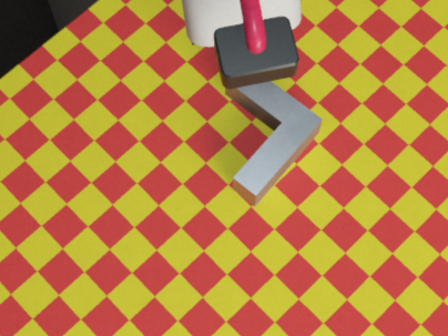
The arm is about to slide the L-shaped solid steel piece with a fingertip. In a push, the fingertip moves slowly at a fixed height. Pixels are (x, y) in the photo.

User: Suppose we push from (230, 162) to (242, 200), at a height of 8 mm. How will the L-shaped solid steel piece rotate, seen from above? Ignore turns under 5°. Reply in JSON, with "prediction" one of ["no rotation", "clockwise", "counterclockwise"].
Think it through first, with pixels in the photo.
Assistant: In the photo, it goes mostly down.
The center of mass is at (270, 131).
The push's line passes left of the center of mass.
Pushing down, left of the center of mass, turns it counterclockwise.
Answer: {"prediction": "counterclockwise"}
